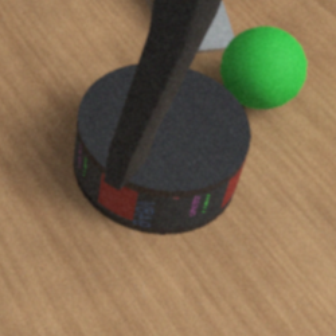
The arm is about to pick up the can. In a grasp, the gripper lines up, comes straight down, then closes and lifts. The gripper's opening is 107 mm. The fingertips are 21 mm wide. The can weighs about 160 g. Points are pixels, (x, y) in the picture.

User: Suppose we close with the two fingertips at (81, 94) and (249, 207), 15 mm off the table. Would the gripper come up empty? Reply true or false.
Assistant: false
